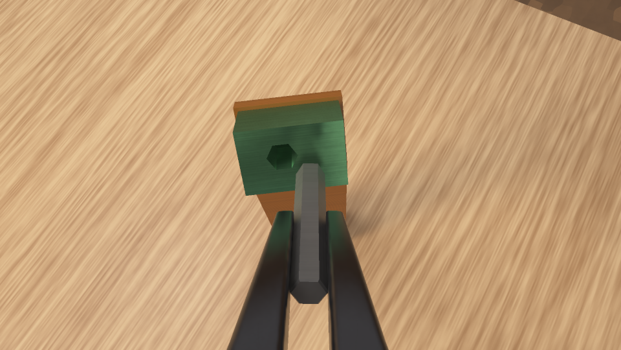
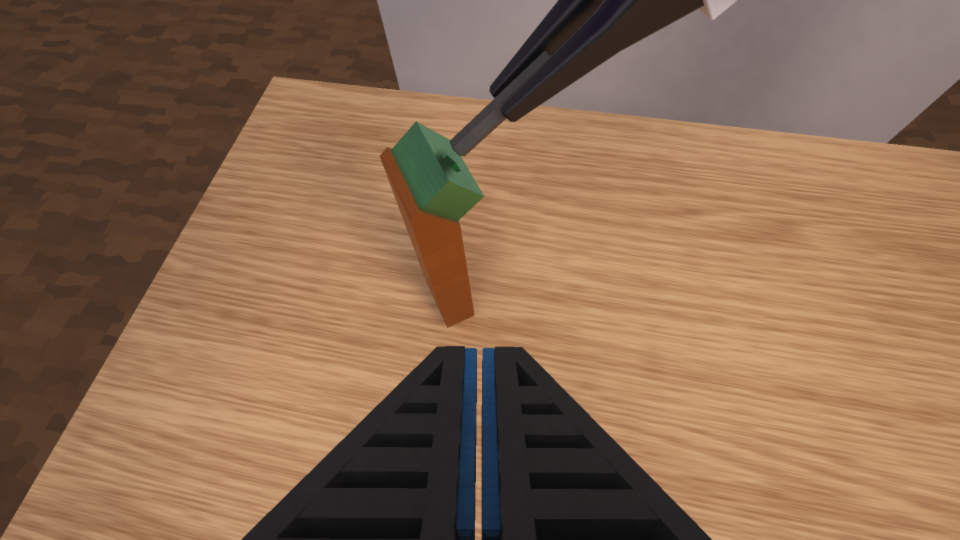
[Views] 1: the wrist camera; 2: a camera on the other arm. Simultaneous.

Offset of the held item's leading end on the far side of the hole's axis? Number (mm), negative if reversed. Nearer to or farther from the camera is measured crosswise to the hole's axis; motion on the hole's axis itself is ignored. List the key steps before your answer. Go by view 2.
View 2: tip at x=456, y=149, hole at x=451, y=163
View 1: tip at x=310, y=173, hole at x=282, y=157
Let g be the gap along the axis, d the offset away from view 2's camera, and s the offset to the right in view 2
s ≈ -2.8 mm
In view 2 it looks 6.2 mm out along the axis: 0.95 g + 0.31 d = 6.2
In view 1 it looks 10.1 mm across the axis (right is positive): 0.78 d - 0.63 s = 10.1
Solving: g = 3.0 mm, d = 10.7 mm
=> 10.7
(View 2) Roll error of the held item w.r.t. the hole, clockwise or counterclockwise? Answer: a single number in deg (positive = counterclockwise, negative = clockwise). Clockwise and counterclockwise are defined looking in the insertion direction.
-7
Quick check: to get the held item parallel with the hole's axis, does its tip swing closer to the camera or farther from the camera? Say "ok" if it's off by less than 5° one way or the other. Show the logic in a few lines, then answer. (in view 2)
If it were straight, the held item would be seen about 73° from end-on
It's seen about 73° from end-on
Its tail end leans 73 - 73 = 0°
=> ok
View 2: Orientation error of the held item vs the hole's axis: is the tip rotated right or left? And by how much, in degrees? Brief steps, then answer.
Tip at x=456, y=149
20 mm back along its center line: x=487, y=120
If it were straight, that would be at x=486, y=118
The difference has a component of 2.6 px right
At about 2.28 px/mm, that's 2.6 / 2.28 = 1.1 mm
Its tail end leans asin(1.1 / 20) = 3° that way, so its tip points left
=> Left, 3°
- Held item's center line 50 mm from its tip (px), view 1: x=309, y=273
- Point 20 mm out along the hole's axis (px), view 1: x=281, y=186
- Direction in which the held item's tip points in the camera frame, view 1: [0.00, -0.53, 0.85]
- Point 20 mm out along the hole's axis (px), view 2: x=482, y=131
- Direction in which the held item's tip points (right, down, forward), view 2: [-0.73, 0.54, 0.41]
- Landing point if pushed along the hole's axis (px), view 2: x=452, y=153
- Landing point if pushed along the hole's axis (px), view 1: x=310, y=169
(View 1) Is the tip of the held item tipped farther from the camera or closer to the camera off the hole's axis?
Closer
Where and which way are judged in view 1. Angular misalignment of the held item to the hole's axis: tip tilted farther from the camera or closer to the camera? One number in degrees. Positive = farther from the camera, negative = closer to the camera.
-2
